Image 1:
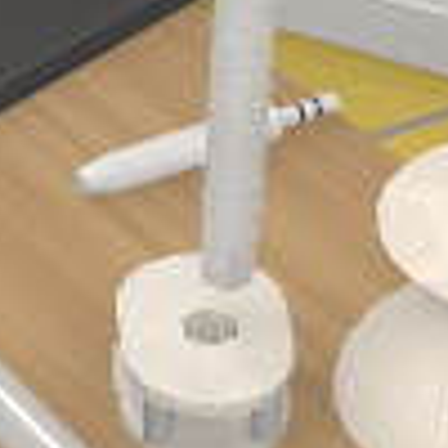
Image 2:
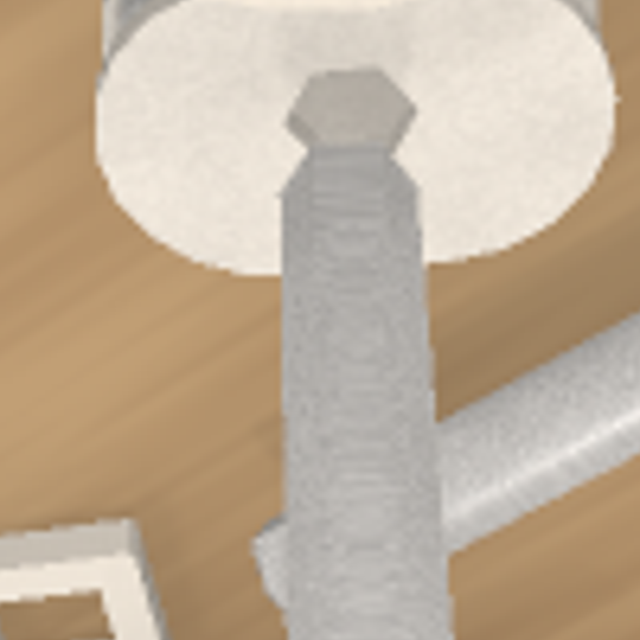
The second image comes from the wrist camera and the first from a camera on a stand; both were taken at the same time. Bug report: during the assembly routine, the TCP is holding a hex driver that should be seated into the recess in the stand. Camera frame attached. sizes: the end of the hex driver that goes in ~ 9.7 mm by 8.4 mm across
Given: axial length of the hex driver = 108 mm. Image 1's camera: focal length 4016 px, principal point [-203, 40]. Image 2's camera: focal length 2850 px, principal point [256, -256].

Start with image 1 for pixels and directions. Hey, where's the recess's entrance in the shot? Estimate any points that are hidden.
[209, 326]

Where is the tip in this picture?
[226, 275]

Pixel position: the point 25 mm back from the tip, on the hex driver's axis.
[235, 156]

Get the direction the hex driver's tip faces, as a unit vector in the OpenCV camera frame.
[0.01, 0.81, 0.59]

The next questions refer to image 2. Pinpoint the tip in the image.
[348, 184]

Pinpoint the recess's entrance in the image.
[351, 116]

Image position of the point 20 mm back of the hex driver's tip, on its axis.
[357, 385]

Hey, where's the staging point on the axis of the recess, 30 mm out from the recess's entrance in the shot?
[365, 405]

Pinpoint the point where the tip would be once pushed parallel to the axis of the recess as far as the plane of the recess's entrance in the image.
[344, 91]

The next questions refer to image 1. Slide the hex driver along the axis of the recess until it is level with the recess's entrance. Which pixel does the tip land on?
[223, 325]

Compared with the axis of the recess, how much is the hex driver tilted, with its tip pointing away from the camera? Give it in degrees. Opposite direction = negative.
0

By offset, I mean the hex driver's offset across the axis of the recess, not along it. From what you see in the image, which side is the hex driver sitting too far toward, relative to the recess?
The right

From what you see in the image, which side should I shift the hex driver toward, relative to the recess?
The left

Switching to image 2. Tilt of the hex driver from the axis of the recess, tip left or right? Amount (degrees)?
0 degrees
